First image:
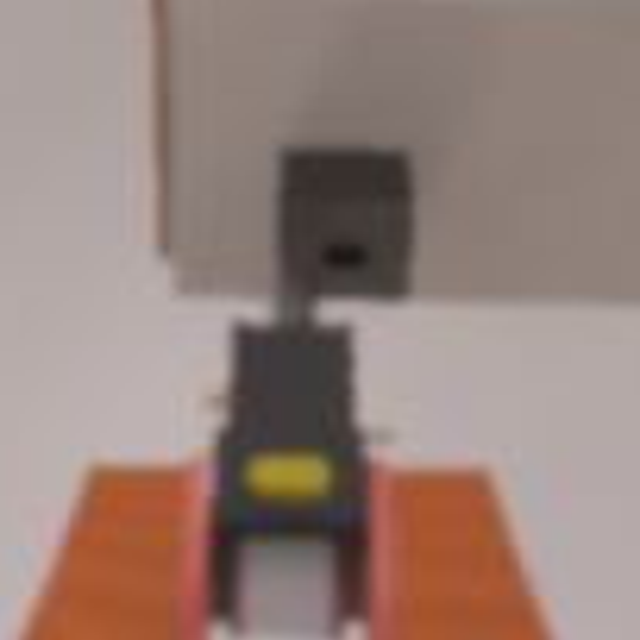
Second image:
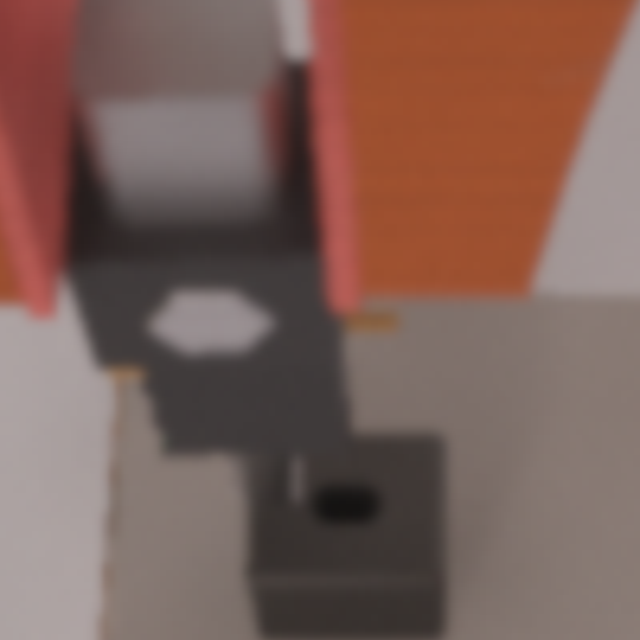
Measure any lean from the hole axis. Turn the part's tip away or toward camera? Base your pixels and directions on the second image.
toward
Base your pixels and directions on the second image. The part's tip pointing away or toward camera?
away
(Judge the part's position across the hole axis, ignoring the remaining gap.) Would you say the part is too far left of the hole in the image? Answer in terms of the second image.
Yes
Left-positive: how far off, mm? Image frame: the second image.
4.1 mm
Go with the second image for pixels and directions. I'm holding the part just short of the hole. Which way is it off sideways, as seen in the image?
Left.
